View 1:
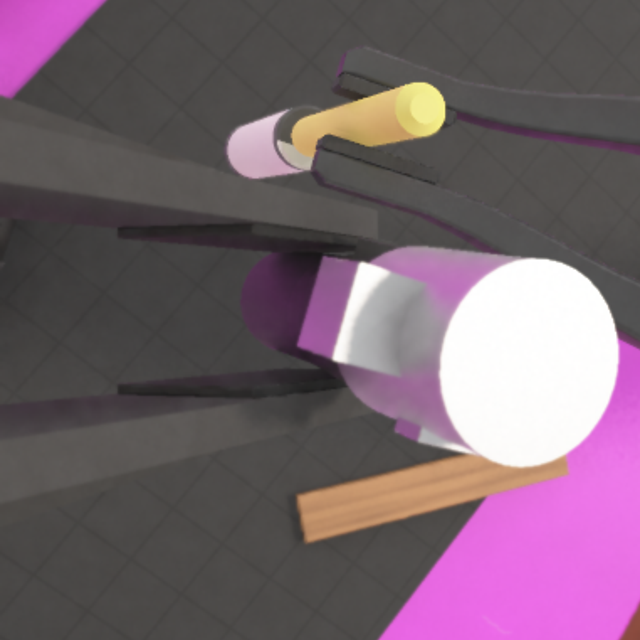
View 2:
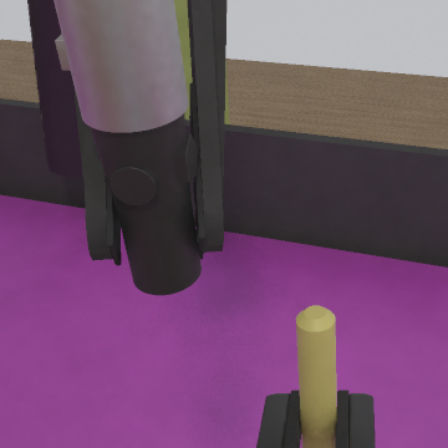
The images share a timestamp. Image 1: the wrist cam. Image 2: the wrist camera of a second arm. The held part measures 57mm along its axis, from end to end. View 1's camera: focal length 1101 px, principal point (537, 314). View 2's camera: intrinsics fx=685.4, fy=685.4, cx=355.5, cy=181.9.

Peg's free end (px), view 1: (424, 108)
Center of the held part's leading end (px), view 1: (290, 300)
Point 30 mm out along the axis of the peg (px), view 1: (525, 82)
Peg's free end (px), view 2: (315, 312)
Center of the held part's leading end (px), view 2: (167, 273)
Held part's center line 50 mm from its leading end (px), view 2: (119, 18)
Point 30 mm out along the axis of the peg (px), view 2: (310, 158)
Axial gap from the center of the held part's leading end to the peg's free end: 0.9 mm
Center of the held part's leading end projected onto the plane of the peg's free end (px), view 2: (168, 277)
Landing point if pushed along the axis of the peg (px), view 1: (288, 299)
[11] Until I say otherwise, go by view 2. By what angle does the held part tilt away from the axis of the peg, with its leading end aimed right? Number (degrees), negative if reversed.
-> 1
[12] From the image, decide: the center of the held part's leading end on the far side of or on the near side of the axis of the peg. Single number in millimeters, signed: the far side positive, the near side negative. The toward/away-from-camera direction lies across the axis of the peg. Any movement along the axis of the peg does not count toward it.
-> 16.2
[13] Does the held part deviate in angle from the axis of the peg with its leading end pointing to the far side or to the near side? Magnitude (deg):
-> Far side, 6°
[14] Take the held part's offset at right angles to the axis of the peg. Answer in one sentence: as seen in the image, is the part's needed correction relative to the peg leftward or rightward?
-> Its needed correction is rightward.
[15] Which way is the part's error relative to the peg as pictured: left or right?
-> Left
